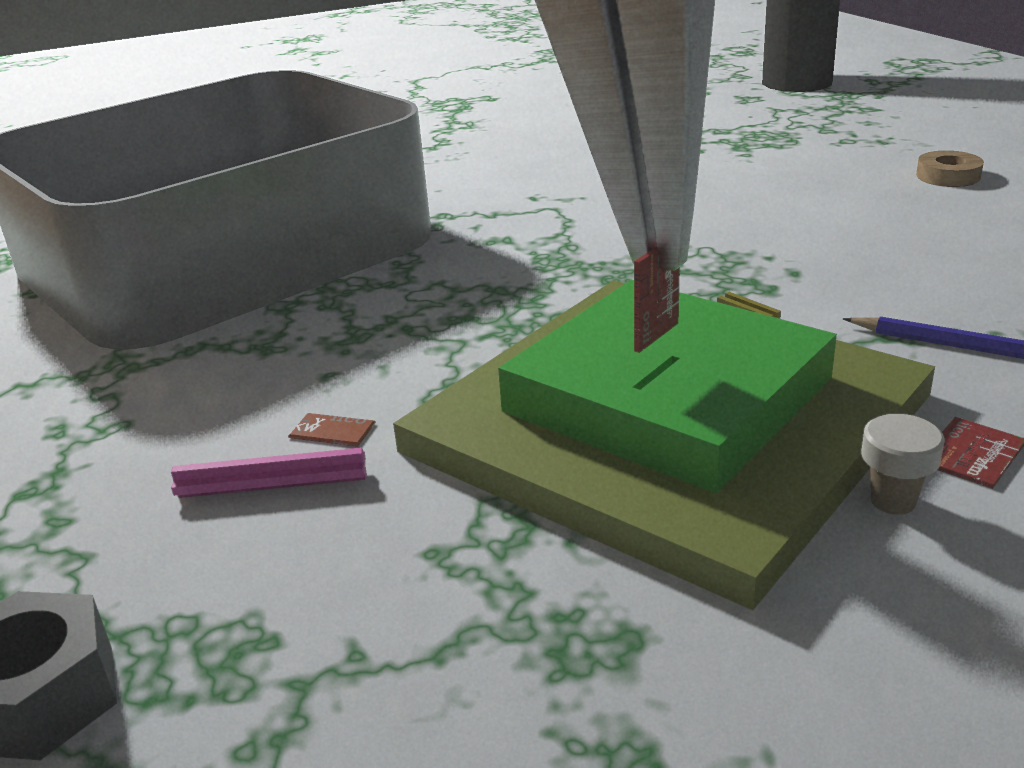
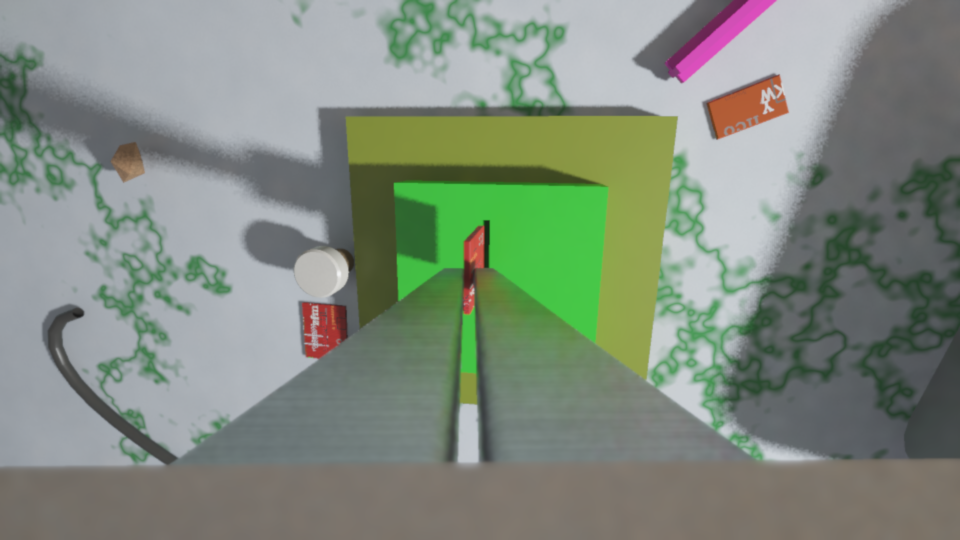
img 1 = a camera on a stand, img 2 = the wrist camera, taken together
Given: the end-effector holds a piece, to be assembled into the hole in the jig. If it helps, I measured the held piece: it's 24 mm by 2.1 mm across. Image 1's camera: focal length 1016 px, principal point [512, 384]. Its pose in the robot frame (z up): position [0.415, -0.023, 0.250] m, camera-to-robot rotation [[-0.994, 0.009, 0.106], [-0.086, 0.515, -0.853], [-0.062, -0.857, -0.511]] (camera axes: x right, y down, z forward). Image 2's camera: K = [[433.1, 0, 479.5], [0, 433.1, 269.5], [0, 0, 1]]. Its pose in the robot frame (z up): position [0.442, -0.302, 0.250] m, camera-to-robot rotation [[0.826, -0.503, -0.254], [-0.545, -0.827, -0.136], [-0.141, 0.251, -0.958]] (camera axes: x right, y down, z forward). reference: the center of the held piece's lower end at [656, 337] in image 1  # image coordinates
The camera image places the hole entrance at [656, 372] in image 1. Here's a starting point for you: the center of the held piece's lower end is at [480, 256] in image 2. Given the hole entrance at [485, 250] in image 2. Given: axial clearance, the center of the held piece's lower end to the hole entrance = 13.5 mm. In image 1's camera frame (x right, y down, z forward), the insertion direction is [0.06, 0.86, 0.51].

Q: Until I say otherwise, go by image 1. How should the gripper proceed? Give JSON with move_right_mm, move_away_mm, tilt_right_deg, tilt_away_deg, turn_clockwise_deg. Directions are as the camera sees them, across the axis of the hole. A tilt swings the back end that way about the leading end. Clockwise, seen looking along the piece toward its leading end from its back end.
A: {"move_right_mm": 0.1, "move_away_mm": 0.4, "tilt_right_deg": 0, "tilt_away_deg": 0, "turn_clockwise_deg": 0}
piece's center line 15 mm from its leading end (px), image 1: [657, 296]
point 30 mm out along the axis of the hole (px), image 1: [657, 291]
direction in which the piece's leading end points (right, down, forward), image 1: [0.06, 0.86, 0.51]
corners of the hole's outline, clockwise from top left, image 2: [482, 219], [490, 220], [489, 279], [481, 278]
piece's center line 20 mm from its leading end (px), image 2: [472, 269]
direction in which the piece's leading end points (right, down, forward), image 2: [0.14, -0.25, 0.96]
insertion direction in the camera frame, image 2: [0.14, -0.25, 0.96]
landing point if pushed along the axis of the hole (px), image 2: [485, 249]
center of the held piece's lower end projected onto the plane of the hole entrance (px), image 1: [656, 373]
